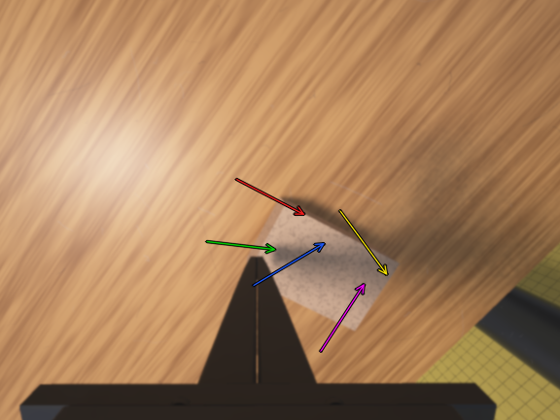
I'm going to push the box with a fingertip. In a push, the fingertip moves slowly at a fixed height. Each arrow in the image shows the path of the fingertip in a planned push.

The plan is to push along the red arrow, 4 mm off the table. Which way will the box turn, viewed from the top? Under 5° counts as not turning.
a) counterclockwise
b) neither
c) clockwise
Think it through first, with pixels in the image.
The push goes from [236, 179] to [303, 214].
In the image, it goes mostly right.
The center of mass is at [315, 260]. Projected to the push's height, it's at [311, 253].
The push's line passes above the center of mass.
Pushing right, above the center of mass, turns it clockwise.
Answer: c
